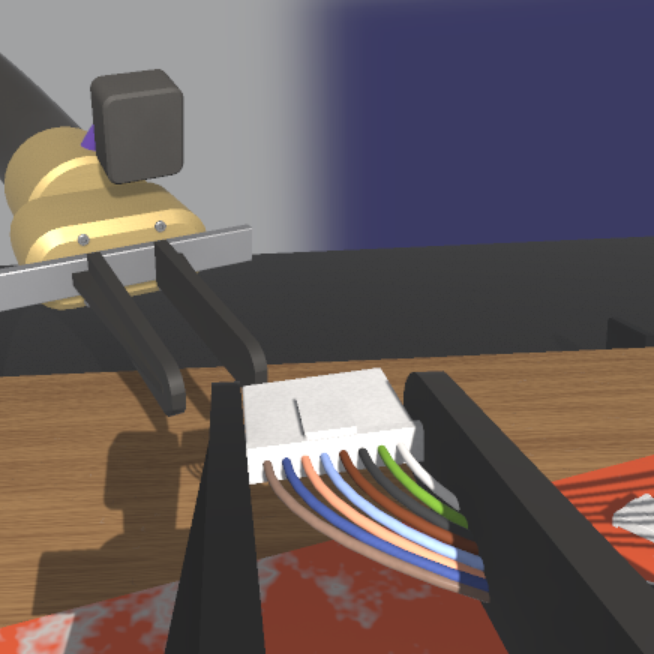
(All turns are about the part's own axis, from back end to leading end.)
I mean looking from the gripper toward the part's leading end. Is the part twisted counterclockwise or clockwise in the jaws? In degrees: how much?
5.5° counterclockwise
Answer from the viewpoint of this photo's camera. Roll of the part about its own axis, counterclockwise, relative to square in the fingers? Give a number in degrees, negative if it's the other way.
+5.5
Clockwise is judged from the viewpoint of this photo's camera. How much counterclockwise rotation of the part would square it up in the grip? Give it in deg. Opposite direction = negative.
-5.5
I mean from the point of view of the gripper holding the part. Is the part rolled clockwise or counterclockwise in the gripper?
Counterclockwise
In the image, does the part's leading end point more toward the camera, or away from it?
Away
